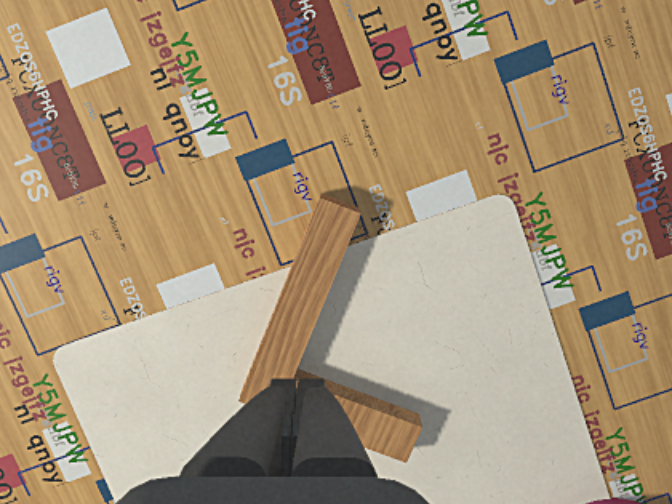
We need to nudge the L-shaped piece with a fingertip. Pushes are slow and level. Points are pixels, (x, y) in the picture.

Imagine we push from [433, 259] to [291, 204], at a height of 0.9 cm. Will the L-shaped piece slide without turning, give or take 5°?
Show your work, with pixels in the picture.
In the picture, it goes mostly left.
The center of mass is at [319, 347].
The push's line passes above the center of mass.
Pushing left, above the center of mass, turns it counterclockwise.
Answer: No.
